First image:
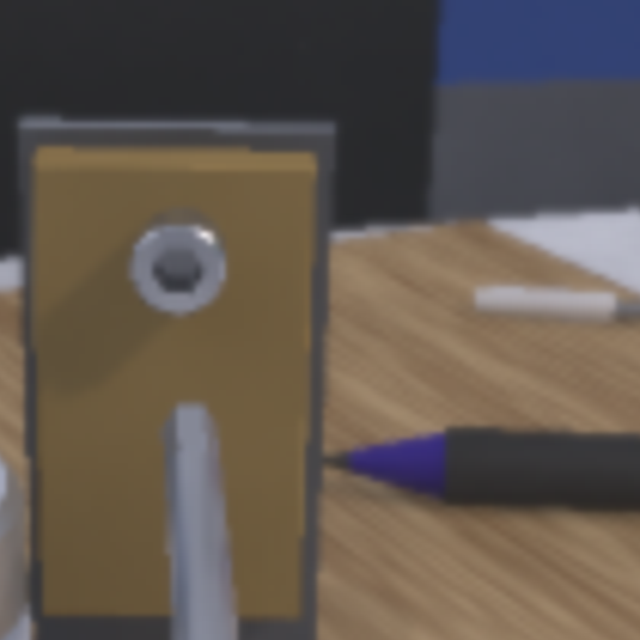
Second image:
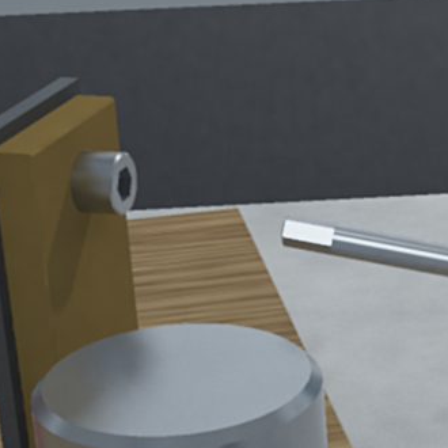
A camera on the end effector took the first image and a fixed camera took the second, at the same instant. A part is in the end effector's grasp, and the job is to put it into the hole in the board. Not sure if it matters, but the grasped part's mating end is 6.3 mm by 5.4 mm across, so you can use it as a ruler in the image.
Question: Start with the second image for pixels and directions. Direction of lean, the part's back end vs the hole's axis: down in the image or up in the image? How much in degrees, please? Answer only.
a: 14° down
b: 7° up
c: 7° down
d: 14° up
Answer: c
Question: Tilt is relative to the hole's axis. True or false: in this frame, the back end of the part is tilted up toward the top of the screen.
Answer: False
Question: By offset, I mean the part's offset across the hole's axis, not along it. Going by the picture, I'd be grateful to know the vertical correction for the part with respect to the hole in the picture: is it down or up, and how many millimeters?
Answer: Up, 6.9 mm
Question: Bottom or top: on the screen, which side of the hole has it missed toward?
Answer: bottom
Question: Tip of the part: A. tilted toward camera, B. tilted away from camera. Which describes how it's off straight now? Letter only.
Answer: A
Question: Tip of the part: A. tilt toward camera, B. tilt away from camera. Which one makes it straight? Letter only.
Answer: B
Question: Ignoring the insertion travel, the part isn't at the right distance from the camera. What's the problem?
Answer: It's too far from the camera.
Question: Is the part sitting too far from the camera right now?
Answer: Yes
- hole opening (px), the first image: (178, 271)
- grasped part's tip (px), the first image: (189, 424)
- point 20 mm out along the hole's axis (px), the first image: (171, 322)
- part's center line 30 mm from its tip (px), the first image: (201, 577)
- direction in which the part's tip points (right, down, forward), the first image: [-0.12, -0.54, 0.83]
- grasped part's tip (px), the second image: (284, 230)
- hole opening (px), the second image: (124, 183)
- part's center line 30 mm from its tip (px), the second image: (435, 258)
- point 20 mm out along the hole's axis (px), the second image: (220, 190)
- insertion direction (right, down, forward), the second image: [-0.97, -0.08, 0.24]
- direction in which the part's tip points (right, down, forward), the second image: [-0.98, -0.19, 0.11]
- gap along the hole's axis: 31.7 mm
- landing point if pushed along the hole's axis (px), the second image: (134, 219)
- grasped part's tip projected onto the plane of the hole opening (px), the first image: (197, 332)
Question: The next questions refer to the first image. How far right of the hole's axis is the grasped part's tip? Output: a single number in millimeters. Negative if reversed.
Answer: 3.5
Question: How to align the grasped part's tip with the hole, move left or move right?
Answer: left
